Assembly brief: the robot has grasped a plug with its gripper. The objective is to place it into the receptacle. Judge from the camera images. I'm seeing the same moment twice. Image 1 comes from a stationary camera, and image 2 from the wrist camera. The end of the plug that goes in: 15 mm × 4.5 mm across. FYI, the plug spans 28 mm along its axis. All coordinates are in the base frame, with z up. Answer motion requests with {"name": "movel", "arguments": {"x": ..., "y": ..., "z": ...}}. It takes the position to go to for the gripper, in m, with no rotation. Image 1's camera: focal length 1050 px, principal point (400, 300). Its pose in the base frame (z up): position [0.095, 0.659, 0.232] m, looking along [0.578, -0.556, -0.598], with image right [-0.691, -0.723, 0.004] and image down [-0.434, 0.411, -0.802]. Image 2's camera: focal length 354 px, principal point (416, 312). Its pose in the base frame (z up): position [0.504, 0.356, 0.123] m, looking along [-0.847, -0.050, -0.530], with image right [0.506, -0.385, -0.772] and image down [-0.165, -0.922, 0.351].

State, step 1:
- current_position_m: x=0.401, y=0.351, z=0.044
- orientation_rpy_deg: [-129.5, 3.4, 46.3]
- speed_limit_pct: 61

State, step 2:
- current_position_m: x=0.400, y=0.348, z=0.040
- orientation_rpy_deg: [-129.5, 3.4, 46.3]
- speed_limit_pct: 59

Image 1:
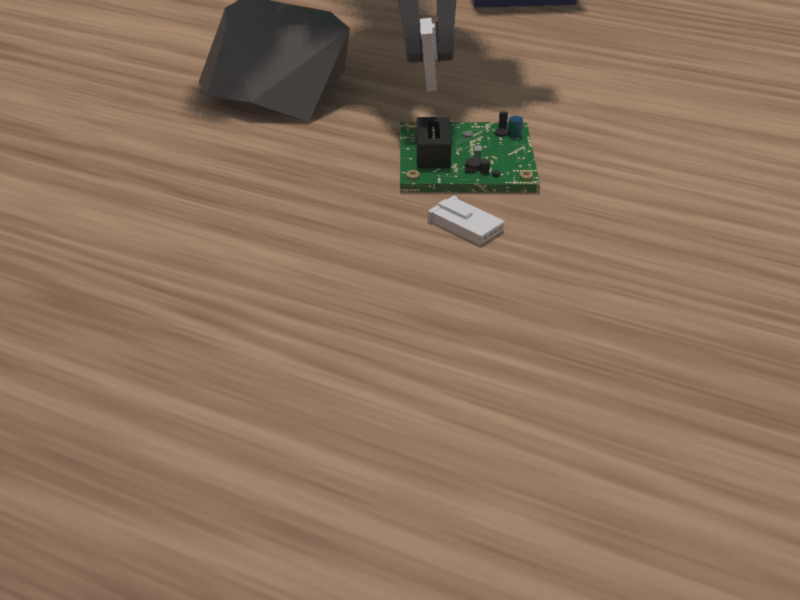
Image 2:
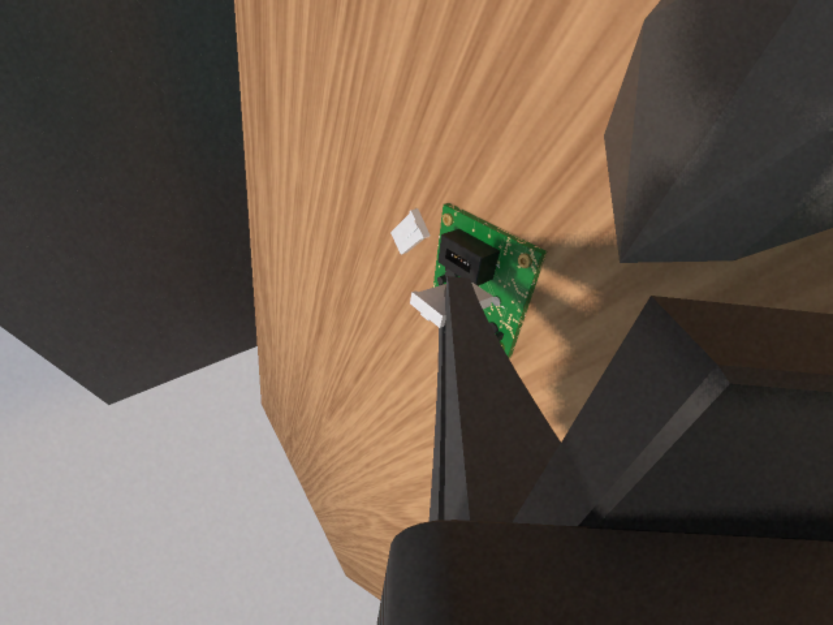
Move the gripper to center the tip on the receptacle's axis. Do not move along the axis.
{"name": "movel", "arguments": {"x": 0.383, "y": 0.363, "z": 0.040}}
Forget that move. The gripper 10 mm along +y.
{"name": "movel", "arguments": {"x": 0.400, "y": 0.358, "z": 0.040}}
